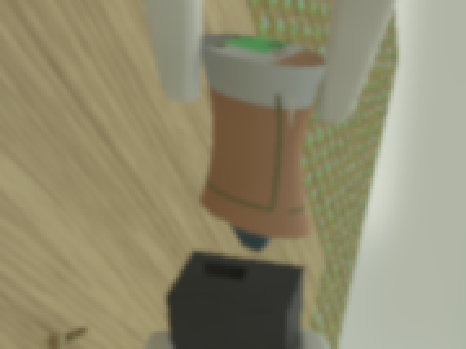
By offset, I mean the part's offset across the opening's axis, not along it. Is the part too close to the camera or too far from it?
Too close

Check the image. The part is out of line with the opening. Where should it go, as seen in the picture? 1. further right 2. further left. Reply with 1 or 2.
2

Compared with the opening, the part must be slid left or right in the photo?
Left

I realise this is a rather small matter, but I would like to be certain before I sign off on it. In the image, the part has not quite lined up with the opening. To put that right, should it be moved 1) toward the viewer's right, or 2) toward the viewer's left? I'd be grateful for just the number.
2

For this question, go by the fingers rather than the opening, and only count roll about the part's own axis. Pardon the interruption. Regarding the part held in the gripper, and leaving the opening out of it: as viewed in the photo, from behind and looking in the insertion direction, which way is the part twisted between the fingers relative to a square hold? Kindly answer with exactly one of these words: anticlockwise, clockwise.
clockwise

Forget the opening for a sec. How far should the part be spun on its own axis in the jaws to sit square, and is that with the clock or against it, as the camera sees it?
27 degrees against the clock

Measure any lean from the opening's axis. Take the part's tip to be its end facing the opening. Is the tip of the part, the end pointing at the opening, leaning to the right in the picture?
No

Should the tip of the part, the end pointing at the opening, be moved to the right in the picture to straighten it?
Yes

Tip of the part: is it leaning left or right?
Left.

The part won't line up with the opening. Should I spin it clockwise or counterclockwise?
Spin it 22° counterclockwise.
